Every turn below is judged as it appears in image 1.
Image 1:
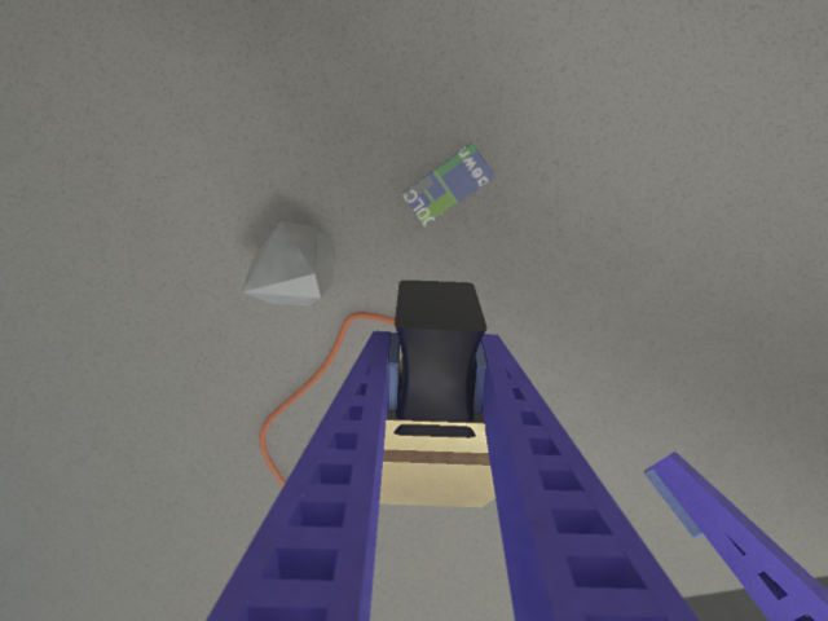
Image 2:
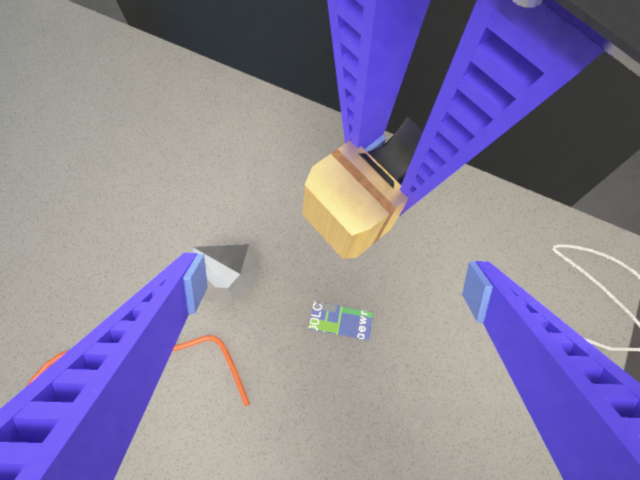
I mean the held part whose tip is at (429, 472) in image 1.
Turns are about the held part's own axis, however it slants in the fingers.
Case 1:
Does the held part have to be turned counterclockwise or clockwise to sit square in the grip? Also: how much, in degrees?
0 degrees
